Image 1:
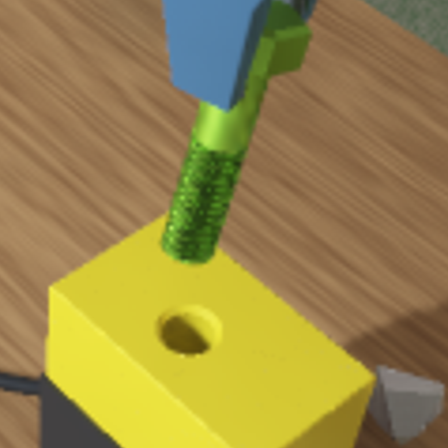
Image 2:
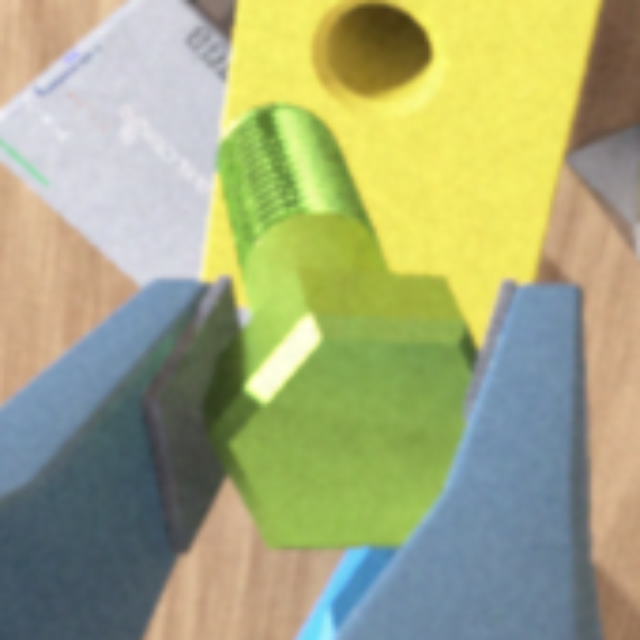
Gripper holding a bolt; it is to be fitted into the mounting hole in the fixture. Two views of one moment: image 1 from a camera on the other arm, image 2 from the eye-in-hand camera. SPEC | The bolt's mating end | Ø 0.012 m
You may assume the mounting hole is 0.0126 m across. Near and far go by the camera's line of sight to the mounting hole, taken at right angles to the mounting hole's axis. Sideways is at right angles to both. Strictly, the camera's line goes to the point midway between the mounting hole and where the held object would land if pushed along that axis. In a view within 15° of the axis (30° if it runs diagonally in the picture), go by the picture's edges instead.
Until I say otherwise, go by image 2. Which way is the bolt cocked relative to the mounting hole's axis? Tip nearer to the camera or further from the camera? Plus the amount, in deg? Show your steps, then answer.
Tip at (277, 155)
50 mm back along its center line: (361, 416)
If it were straight, that would be at (123, 446)
The difference has a component of 94.8 px nearer to the camera
At about 11.91 px/mm, that's 94.8 / 11.91 = 8.0 mm
Its tail end leans asin(8.0 / 50) = 9° that way, so its tip points further from the camera
Answer: further, 9°
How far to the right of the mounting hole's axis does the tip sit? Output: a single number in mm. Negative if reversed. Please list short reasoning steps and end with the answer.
Tip at (277, 155), mounting hole at (378, 57)
Gap along the axis ≈ 30.6 mm
Pushed straight in, it lands at (334, 49)
Its miss has a component of 42.9 px to the left
Scale that way ≈ 8.87 px/mm
Offset = 42.9 / 8.87 = 4.8 mm
Answer: -4.8
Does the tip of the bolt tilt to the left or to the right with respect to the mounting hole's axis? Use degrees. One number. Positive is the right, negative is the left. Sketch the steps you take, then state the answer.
Tip at (277, 155)
50 mm back along its center line: (361, 416)
If it were straight, that would be at (123, 446)
The difference has a component of 201.0 px to the right
At about 14.59 px/mm, that's 201.0 / 14.59 = 13.8 mm
Its tail end leans asin(13.8 / 50) = 16° that way, so its tip points to the left
Answer: -16
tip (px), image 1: (186, 251)
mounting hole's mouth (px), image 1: (189, 329)
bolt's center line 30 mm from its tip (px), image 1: (224, 123)
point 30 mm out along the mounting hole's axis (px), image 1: (202, 240)
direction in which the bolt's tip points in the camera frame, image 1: [-0.21, 0.77, 0.61]
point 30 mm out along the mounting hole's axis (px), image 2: (331, 161)
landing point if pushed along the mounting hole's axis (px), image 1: (174, 341)
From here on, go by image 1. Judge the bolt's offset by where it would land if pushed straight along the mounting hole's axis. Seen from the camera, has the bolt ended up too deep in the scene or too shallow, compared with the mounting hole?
Too shallow
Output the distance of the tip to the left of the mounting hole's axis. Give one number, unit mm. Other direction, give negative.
3.0
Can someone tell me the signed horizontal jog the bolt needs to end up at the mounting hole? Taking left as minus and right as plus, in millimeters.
+3.0 mm
